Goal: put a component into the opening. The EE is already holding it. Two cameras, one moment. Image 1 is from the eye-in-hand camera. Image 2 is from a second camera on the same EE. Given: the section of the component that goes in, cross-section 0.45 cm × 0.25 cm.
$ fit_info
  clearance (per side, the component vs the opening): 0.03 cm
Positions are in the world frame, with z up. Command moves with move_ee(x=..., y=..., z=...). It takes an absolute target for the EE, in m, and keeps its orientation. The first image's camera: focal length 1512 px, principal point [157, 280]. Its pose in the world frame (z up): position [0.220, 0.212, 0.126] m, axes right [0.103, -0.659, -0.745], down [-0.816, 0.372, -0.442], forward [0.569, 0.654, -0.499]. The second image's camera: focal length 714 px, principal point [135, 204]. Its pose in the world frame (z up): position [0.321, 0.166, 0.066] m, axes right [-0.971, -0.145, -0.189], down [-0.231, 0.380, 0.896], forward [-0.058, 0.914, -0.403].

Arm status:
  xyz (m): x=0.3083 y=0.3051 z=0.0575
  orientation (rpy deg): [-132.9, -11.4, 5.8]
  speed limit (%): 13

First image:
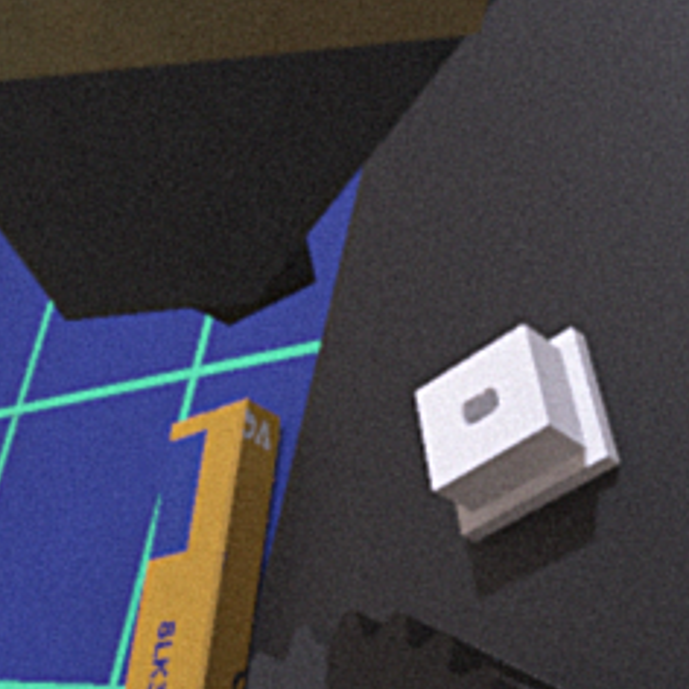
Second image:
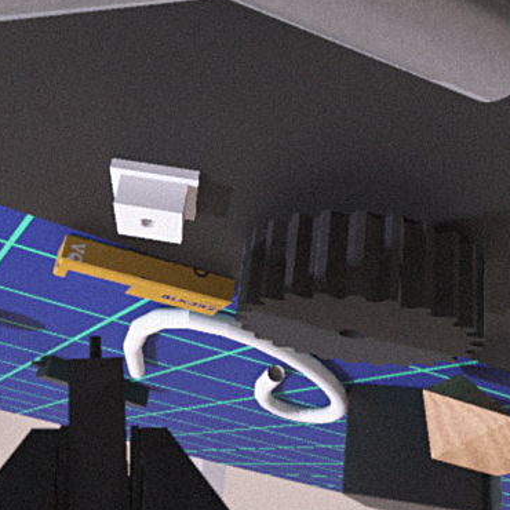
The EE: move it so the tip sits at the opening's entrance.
move_ee(x=0.3026, y=0.3009, z=0.0322)
